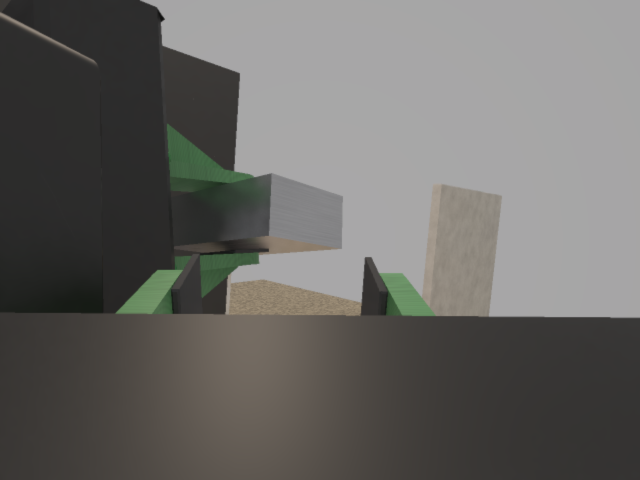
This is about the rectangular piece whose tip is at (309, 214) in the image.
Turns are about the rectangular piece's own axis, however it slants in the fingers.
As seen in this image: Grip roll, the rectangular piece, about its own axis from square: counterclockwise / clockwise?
Clockwise
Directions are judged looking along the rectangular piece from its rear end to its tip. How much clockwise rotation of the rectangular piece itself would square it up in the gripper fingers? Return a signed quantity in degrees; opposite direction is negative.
8.2
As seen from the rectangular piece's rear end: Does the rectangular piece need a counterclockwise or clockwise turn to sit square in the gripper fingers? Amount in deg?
Clockwise, 8.2°
